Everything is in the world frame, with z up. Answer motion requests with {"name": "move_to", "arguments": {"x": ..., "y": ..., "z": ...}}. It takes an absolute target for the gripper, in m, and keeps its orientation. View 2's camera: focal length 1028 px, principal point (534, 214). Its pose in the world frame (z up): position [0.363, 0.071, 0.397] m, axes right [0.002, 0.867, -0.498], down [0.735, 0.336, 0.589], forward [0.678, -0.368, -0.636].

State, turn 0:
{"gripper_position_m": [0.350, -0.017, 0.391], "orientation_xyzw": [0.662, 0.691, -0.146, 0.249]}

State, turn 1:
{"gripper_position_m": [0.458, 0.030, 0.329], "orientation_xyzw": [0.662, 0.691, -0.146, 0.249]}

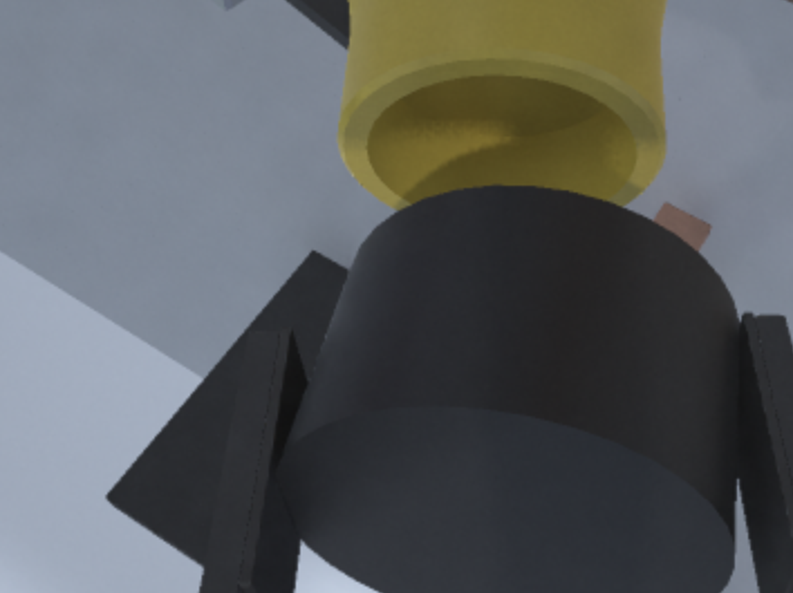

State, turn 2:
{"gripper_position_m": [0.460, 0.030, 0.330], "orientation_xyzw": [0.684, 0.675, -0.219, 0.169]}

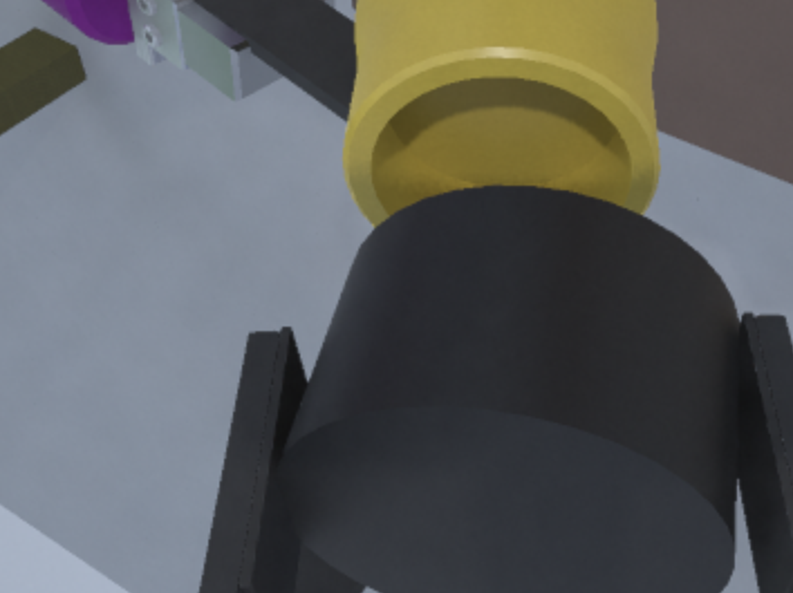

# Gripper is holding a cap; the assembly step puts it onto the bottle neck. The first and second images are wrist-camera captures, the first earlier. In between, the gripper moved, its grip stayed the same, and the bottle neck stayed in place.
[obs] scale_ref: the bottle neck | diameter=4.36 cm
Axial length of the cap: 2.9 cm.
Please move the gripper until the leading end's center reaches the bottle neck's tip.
{"name": "move_to", "arguments": {"x": 0.455, "y": 0.014, "z": 0.313}}

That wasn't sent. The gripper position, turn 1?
[0.458, 0.030, 0.329]

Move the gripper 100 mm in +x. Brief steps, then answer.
Now at [0.460, 0.030, 0.330]
Move by [0.100, 0.000, 0.000]
x: 0.460 + 0.100 = 0.560
y: 0.030 + 0.000 = 0.030
z: 0.330 + 0.000 = 0.330
So: {"name": "move_to", "arguments": {"x": 0.560, "y": 0.030, "z": 0.330}}
